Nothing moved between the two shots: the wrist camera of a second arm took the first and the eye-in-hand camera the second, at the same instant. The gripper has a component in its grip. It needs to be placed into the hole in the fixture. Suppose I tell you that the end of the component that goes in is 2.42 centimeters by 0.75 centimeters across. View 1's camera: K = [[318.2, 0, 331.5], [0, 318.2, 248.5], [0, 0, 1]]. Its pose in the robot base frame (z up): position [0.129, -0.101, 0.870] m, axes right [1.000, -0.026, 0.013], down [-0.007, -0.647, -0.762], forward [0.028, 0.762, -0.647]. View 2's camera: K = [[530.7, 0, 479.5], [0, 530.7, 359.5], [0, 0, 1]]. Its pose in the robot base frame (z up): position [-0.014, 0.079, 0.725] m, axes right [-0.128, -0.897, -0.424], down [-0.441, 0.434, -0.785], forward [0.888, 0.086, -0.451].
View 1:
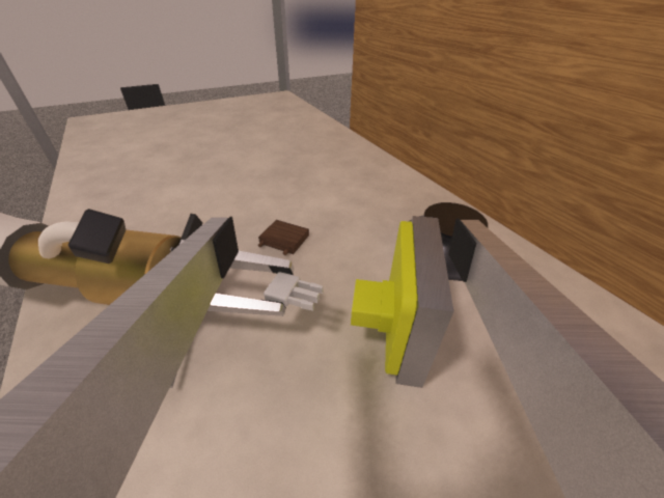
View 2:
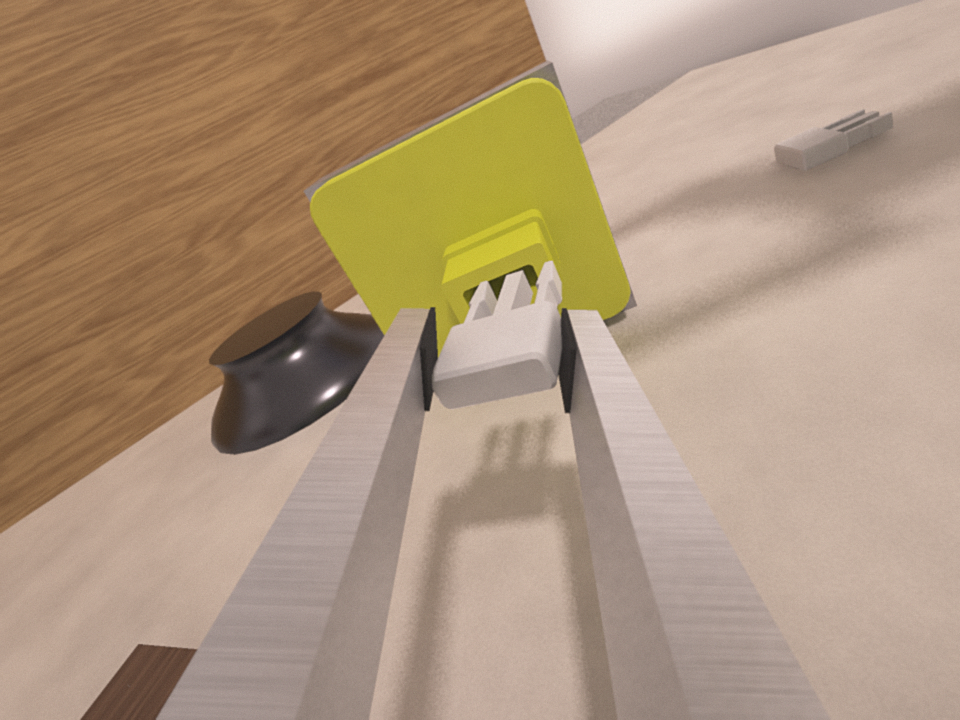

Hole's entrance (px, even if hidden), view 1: (353, 301)
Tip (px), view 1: (318, 298)
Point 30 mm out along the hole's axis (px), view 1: (318, 297)
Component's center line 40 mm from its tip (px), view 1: (275, 286)
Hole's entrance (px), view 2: (501, 289)
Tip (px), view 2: (520, 283)
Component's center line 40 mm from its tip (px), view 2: (492, 375)
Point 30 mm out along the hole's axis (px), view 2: (501, 330)
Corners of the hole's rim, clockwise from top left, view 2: (461, 292), (531, 262), (541, 286), (472, 314)
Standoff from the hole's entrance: 28.3 mm
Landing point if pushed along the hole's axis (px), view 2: (517, 249)
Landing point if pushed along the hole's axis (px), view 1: (352, 302)

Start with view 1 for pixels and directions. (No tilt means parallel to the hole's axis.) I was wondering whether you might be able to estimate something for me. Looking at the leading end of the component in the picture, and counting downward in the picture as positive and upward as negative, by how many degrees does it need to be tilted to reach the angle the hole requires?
-7.6°

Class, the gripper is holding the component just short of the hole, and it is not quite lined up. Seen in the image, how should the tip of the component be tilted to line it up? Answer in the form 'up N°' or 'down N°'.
up 7.6°

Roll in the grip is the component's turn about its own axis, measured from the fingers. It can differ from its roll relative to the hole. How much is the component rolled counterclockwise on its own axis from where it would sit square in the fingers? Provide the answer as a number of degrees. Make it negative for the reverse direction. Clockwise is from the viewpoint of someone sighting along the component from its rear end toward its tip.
+24.7

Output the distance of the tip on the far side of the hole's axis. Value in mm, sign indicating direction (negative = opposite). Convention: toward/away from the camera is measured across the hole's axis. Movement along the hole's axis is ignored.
-14.8

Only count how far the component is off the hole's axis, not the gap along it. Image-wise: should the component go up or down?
Up

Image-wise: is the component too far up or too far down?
Too far down

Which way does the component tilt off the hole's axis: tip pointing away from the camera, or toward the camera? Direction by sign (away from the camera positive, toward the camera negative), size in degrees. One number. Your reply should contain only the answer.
-10.4

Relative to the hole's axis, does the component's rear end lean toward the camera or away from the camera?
Away
